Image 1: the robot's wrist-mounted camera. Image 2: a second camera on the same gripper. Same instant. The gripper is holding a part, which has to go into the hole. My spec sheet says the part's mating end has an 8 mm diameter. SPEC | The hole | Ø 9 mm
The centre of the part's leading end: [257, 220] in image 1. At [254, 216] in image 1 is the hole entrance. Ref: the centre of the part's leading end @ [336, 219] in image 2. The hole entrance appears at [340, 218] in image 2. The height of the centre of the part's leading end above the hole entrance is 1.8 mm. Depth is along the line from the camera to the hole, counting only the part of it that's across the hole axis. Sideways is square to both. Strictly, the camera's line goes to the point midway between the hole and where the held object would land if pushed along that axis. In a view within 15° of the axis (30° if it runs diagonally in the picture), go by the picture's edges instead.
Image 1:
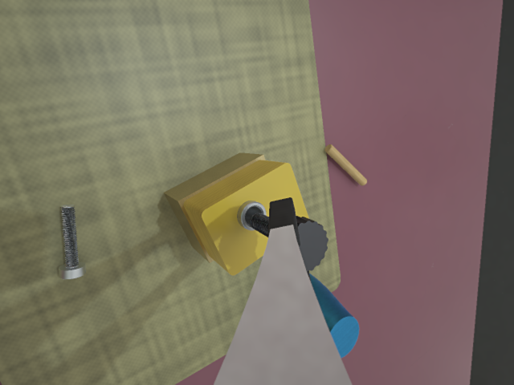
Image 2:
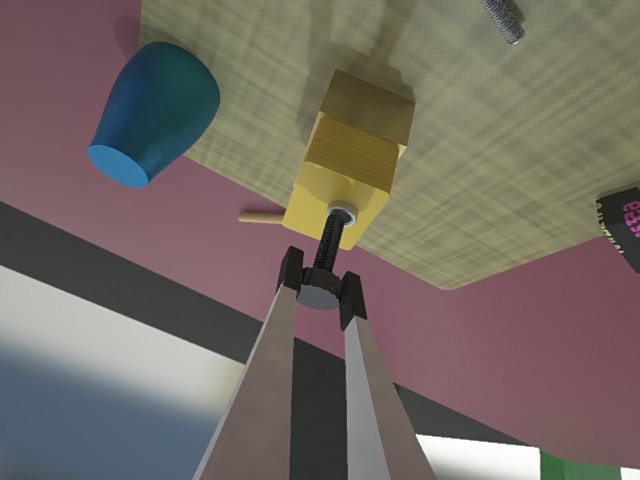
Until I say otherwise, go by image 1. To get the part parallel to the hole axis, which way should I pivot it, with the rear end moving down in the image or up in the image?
Up

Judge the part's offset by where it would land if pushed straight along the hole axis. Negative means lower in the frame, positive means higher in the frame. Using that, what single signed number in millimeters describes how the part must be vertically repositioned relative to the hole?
+1.3 mm

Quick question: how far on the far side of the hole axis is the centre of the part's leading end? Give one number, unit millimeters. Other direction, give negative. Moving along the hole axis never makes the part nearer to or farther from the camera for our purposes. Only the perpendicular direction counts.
1.2

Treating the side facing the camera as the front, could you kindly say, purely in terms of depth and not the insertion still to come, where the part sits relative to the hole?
Behind it

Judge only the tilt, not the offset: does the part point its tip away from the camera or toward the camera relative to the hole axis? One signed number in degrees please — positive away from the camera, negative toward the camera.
2

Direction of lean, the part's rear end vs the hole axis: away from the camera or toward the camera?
Toward
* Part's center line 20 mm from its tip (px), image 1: [280, 233]
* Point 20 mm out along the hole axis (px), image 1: [279, 227]
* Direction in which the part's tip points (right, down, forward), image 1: [-0.46, -0.17, 0.87]
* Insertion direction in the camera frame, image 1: [-0.51, -0.15, 0.85]
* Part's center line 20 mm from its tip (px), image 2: [325, 259]
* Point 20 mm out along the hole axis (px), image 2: [329, 258]
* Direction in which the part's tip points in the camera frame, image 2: [0.24, -0.80, 0.55]
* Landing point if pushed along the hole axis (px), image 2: [337, 216]
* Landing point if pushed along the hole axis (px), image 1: [255, 219]
